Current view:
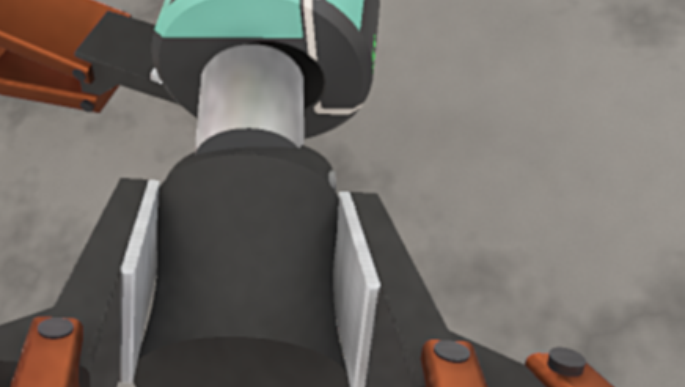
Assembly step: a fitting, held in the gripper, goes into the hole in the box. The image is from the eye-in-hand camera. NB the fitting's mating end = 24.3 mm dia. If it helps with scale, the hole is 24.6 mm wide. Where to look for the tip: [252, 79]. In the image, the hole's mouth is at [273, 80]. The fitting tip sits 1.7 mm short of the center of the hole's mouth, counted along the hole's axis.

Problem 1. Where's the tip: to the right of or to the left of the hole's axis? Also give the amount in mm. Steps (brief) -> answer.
Tip at [252, 79], hole at [273, 80]
Gap along the axis ≈ 1.7 mm
Pushed straight in, it lands at [253, 74]
Its miss has a component of 20.6 px to the left
Scale that way ≈ 4.14 px/mm
Offset = 20.6 / 4.14 = 5.0 mm
=> left, 5.0 mm
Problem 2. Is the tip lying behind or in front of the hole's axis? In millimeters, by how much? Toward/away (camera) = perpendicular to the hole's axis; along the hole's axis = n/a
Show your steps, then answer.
Tip at [252, 79], hole at [273, 80]
Gap along the axis ≈ 1.7 mm
Pushed straight in, it lands at [253, 74]
Its miss has a component of 2.0 px toward the viewer
Scale that way ≈ 2.91 px/mm
Offset = 2.0 / 2.91 = 0.7 mm
=> in front, 0.7 mm
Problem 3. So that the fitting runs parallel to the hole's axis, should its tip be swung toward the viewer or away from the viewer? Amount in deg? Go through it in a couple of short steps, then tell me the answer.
If it were straight, the fitting would be seen about 46° from end-on
It's seen about 47° from end-on
Its tail end leans 47 - 46 = 1° away from the viewer, so its tip points toward the viewer
=> away, 1°
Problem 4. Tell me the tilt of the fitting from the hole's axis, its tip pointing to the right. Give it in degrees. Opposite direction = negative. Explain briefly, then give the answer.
Tip at [252, 79]
50 mm back along its center line: [245, 261]
If it were straight, that would be at [211, 255]
The difference has a component of 33.9 px to the right
At about 4.98 px/mm, that's 33.9 / 4.98 = 6.8 mm
Its tail end leans asin(6.8 / 50) = 8° that way, so its tip points to the left
=> -8
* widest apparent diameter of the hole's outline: 101 px
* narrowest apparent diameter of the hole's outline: 71 px
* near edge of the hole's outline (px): [281, 44]
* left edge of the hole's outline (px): [223, 69]
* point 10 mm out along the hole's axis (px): [266, 110]
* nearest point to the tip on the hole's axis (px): [272, 85]
